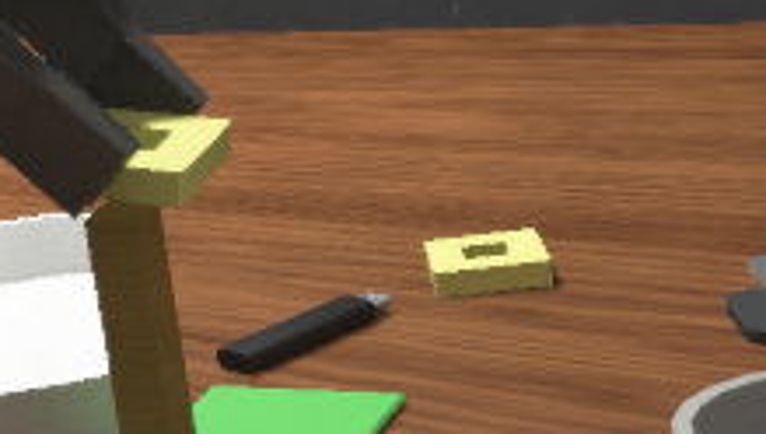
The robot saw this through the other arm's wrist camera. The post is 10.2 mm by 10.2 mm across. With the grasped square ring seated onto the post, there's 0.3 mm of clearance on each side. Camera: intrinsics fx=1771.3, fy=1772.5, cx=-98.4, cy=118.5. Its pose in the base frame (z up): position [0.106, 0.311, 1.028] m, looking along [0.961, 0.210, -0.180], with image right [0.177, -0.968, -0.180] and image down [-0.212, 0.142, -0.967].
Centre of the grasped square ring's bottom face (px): (136, 172)
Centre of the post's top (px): (120, 203)
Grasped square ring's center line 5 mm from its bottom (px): (135, 146)
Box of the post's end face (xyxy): [94, 197, 145, 209]
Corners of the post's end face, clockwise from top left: (94, 209), (111, 198), (145, 197), (128, 209)
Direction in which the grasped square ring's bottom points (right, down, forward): [0.07, 0.94, 0.33]
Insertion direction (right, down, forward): [0.18, 0.97, 0.18]
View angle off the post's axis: 75.7°
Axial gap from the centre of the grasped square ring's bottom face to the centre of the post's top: 5.7 mm
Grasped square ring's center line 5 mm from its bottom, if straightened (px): (132, 145)
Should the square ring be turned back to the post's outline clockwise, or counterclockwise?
clockwise
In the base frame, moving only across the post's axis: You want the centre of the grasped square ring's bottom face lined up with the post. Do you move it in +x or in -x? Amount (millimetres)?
Unclear from this view: somewhere between 6.0 mm -x and 4.0 mm +x. I'd look again from closer, or from another side.
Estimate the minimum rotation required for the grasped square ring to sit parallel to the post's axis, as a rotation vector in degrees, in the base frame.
[-8, 7, 0]
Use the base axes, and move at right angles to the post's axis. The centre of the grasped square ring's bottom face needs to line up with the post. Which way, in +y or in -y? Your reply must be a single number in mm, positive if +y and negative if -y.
3.9
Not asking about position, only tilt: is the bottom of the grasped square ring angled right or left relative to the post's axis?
Left
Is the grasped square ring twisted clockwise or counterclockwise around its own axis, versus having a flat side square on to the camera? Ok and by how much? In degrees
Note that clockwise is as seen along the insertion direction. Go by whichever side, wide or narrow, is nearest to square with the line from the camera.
Clockwise, 21.7°
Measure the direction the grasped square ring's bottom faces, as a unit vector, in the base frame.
[0.13, 0.13, -0.98]
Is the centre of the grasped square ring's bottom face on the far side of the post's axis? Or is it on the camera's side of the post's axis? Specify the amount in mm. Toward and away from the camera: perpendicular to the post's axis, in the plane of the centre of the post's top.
Hard to tell from this view: somewhere between 4.0 mm to the camera's side and 7.0 mm to the far side. A closer look or another angle would help.
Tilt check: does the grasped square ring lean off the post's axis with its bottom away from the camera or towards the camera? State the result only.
Away
